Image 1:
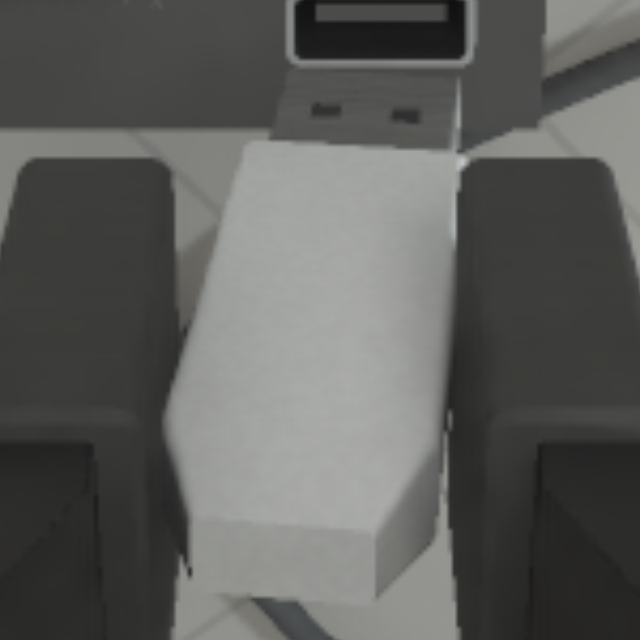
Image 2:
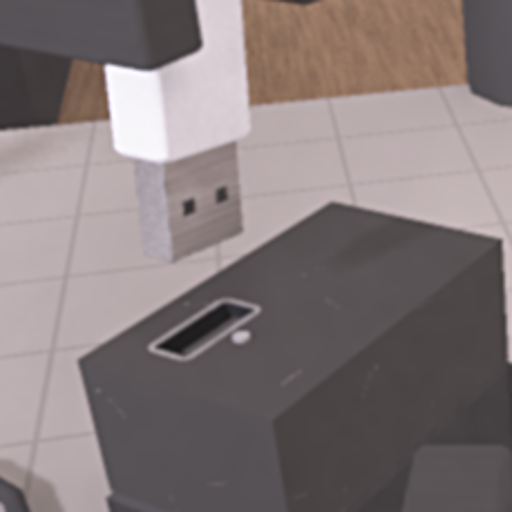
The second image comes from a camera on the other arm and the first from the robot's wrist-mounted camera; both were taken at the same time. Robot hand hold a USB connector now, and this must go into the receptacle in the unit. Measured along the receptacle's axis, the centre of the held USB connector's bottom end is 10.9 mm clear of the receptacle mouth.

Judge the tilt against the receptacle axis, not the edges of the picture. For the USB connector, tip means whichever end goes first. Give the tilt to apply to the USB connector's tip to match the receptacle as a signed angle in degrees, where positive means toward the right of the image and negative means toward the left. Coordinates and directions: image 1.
-7°
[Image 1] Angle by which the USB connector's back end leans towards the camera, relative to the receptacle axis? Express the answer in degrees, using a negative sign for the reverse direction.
0
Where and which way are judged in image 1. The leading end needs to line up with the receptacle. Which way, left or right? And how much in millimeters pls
right, 0.8 mm
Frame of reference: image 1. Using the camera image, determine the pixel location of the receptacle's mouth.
(380, 28)
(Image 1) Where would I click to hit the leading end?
(373, 100)
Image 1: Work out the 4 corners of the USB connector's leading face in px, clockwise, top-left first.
(287, 66), (461, 77), (459, 134), (288, 123)
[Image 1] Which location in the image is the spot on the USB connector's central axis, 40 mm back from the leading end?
(299, 479)
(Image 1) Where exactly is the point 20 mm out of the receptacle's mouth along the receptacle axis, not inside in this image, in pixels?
(389, 168)
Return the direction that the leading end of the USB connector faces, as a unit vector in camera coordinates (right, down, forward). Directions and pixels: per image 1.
[0.12, -0.45, 0.89]
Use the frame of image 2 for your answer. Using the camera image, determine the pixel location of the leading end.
(194, 244)
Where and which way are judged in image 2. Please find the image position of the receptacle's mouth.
(205, 328)
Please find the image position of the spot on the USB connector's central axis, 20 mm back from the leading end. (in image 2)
(178, 73)
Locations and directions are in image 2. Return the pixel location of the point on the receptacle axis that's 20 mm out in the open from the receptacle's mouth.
(176, 174)
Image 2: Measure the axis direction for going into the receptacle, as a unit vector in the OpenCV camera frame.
[0.02, 0.86, 0.51]
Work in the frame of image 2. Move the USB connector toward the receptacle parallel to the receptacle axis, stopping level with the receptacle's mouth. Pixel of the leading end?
(210, 325)
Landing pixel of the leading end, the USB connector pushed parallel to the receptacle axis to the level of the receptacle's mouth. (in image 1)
(370, 28)
